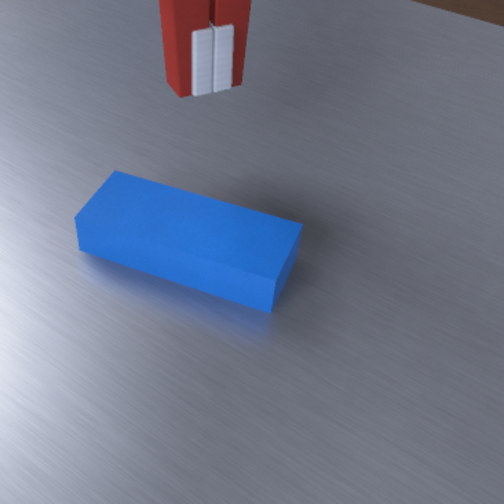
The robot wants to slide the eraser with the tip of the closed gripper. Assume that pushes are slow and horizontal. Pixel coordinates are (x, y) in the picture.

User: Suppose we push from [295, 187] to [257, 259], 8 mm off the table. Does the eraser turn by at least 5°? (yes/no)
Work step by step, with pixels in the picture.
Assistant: In the picture, it goes mostly down.
The center of mass is at [188, 237].
The push's line passes right of the center of mass.
Pushing down, right of the center of mass, turns it clockwise.
Answer: yes
